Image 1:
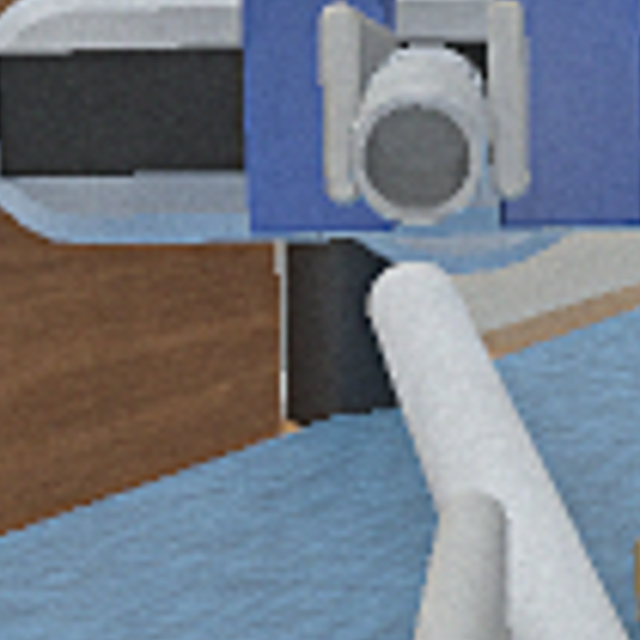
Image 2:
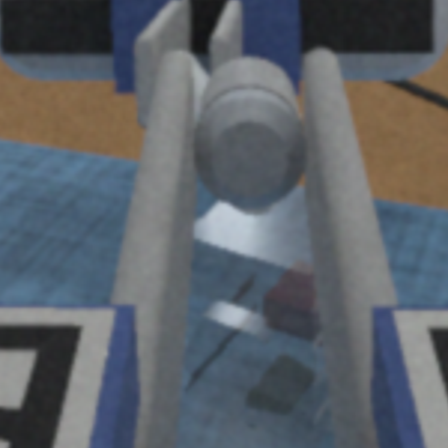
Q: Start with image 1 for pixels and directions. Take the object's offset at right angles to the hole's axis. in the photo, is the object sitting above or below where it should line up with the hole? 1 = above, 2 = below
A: 2

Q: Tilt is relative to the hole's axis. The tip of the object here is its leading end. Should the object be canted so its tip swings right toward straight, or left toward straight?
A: Right

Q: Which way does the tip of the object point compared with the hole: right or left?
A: Left

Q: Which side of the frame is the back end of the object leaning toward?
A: Right
